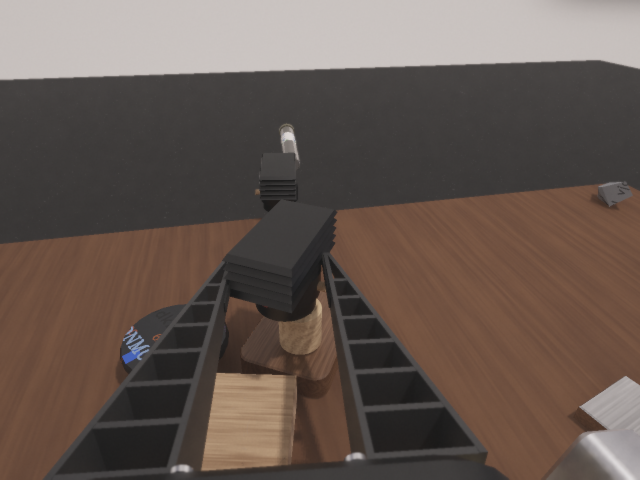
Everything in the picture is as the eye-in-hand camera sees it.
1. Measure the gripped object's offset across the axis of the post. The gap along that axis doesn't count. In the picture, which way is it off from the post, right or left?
left
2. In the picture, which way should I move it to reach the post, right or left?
right
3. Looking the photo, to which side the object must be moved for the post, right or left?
Right
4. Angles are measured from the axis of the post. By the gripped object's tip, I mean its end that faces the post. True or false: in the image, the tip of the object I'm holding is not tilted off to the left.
False
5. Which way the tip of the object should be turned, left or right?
It should be turned to the right.
